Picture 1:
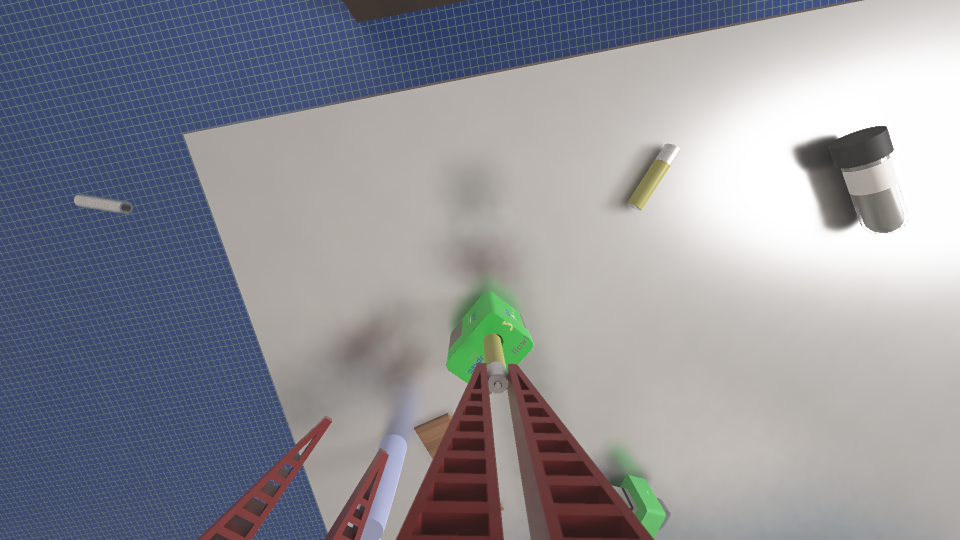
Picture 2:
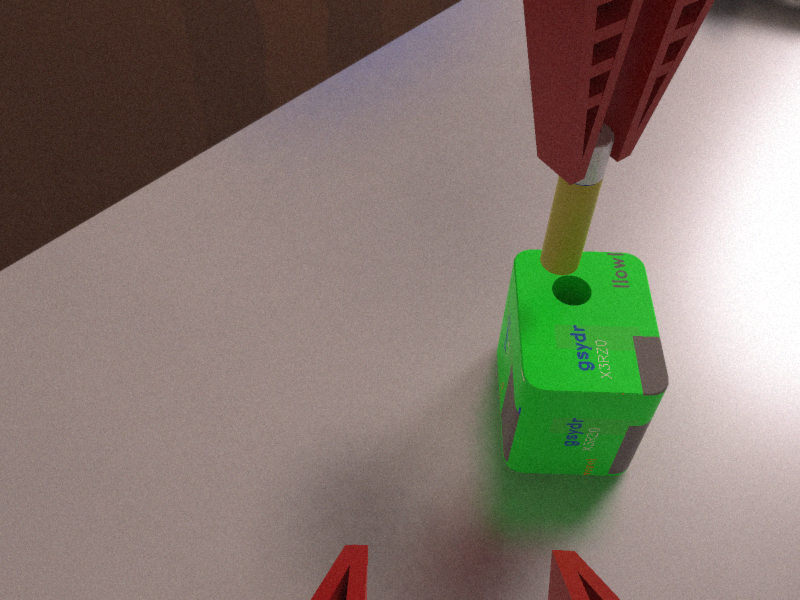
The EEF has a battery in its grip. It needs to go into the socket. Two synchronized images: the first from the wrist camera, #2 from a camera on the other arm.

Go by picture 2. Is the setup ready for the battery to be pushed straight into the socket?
No. Shift the battery 5.2 mm to the right and 0.9 mm nearer to the camera. Then guide it straight in.
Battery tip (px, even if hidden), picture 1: [491, 341]
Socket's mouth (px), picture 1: [494, 341]
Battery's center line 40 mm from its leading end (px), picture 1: [497, 379]
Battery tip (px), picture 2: [559, 261]
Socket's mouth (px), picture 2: [571, 290]
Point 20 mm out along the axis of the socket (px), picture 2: [585, 240]
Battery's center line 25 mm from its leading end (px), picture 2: [576, 193]
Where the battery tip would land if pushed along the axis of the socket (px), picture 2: [553, 283]
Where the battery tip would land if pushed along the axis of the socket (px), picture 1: [491, 334]
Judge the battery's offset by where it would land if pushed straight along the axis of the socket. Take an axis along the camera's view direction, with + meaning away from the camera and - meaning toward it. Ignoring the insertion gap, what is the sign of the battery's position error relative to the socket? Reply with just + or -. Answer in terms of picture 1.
-
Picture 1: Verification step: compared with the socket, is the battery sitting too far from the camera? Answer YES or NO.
NO
